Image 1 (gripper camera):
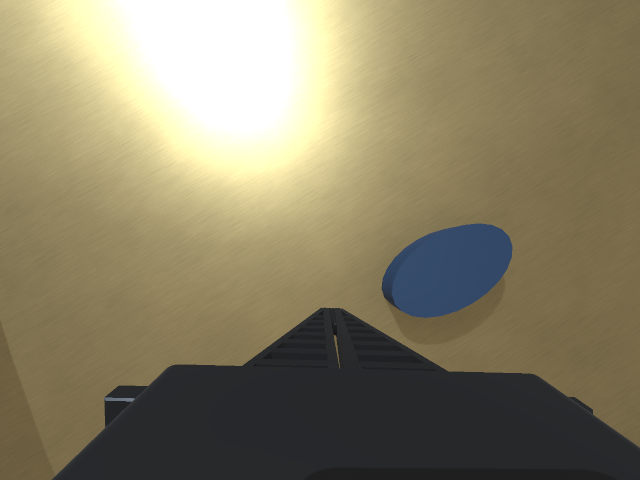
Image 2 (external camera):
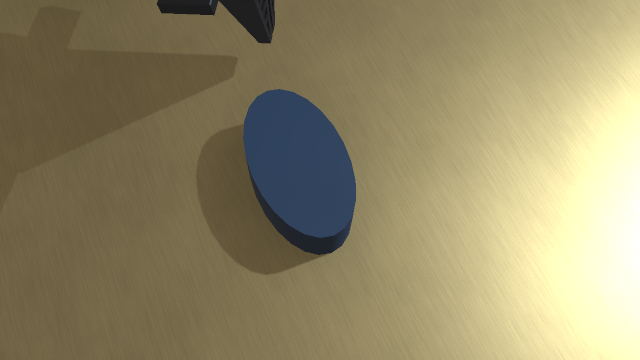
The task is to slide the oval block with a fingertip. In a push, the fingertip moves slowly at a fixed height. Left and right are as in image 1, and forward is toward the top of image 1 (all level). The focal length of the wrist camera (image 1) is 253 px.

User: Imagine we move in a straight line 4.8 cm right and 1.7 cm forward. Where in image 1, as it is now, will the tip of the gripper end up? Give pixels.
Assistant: (405, 286)

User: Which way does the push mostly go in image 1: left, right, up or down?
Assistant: right

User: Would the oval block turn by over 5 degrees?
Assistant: No.

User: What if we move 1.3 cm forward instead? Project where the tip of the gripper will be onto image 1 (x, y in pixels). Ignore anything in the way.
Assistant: (331, 292)

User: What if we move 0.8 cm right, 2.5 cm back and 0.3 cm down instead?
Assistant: (343, 351)

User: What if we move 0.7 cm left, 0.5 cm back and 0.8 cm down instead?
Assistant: (319, 318)
